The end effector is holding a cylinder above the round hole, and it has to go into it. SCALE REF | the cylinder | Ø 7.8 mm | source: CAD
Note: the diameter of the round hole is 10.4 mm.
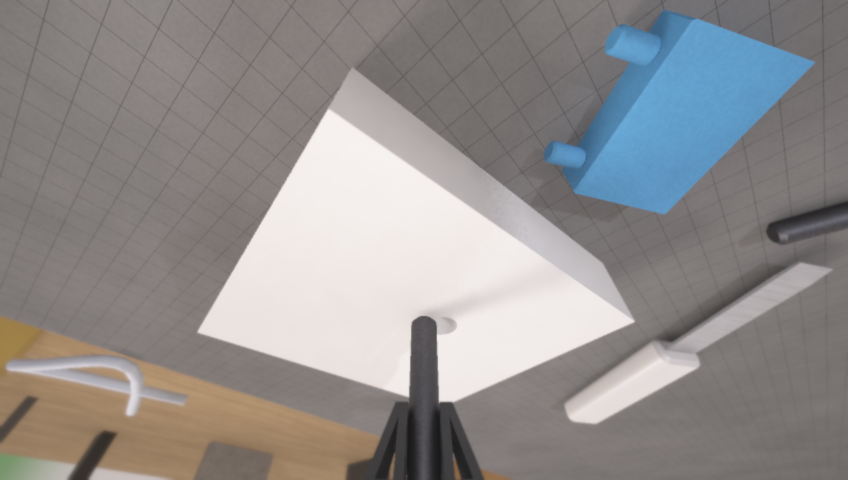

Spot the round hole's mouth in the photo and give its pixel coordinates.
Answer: (440, 326)

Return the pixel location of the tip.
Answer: (423, 320)

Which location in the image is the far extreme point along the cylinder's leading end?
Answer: (424, 325)

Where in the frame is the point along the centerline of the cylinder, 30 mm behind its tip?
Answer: (423, 429)

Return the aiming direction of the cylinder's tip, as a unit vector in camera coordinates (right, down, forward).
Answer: [0.00, -0.68, 0.73]

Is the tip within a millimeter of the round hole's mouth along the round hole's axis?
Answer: Yes

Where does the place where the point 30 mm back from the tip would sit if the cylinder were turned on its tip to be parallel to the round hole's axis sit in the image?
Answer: (423, 429)

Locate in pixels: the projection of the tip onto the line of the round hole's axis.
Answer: (440, 326)

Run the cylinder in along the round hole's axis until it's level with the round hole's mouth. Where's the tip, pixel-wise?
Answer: (423, 320)

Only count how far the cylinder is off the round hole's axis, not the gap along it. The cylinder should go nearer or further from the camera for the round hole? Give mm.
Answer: Further, 3.5 mm.

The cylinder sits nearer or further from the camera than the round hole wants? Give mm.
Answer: Nearer, 3.5 mm.

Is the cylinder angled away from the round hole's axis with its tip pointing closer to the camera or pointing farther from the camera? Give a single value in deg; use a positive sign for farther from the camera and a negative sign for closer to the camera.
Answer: 0
